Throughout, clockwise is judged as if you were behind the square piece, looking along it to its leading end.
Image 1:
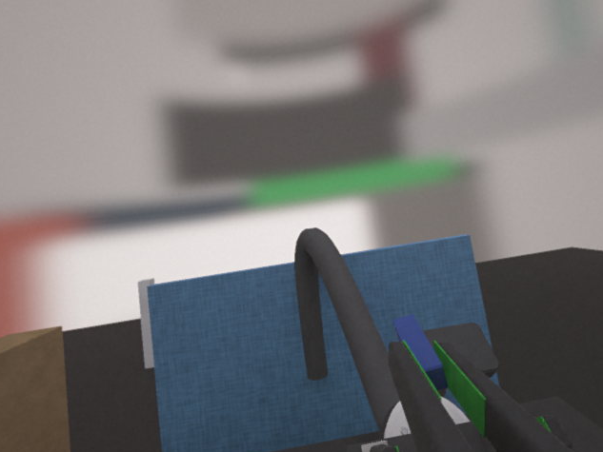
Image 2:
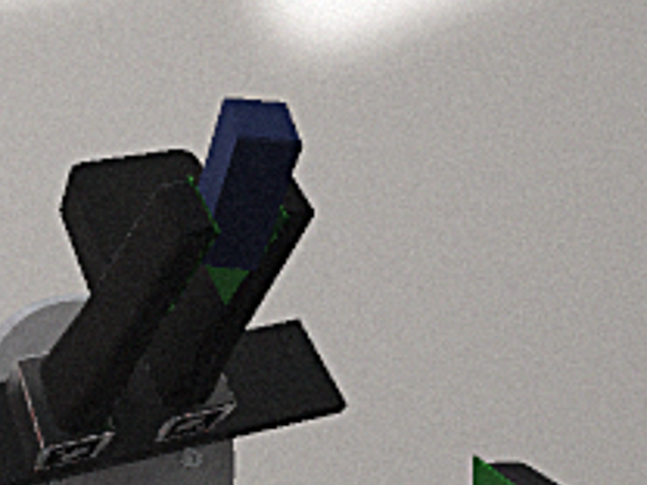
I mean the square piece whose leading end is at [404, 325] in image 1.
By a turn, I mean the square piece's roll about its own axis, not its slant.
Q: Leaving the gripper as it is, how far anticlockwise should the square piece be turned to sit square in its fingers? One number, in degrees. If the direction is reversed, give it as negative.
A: -19.7

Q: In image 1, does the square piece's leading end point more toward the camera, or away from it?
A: away
